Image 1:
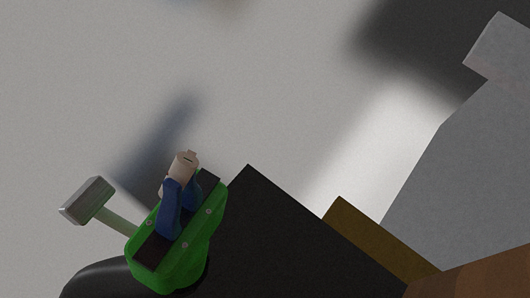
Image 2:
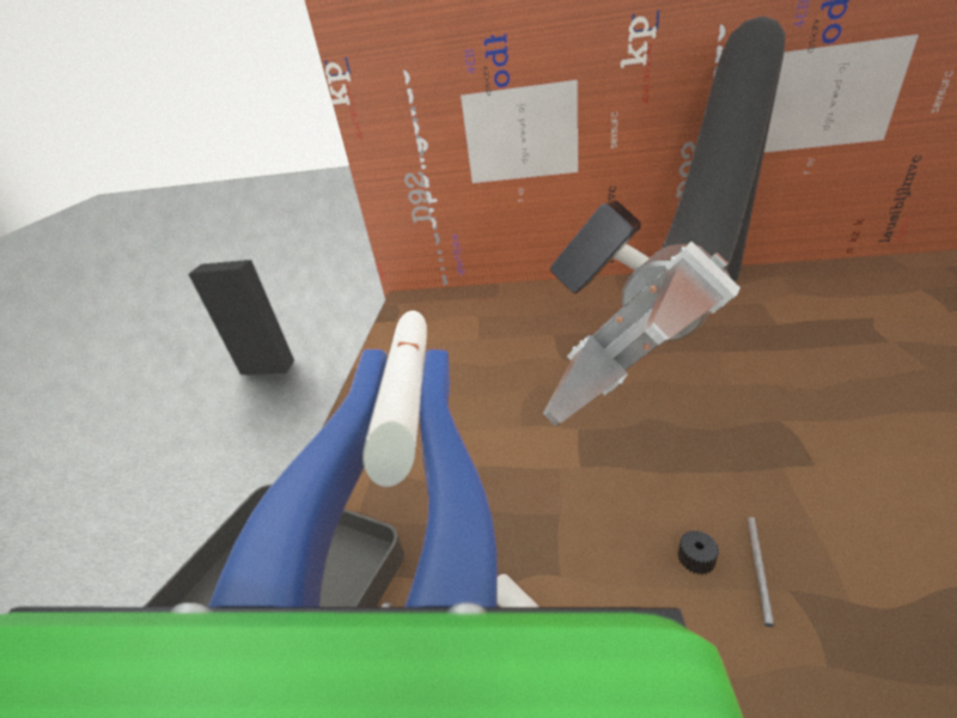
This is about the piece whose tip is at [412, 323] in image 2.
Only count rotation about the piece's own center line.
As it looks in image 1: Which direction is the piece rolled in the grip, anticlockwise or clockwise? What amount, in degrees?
11° anticlockwise
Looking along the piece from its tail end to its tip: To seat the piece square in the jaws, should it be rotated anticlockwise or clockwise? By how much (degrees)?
11° anticlockwise
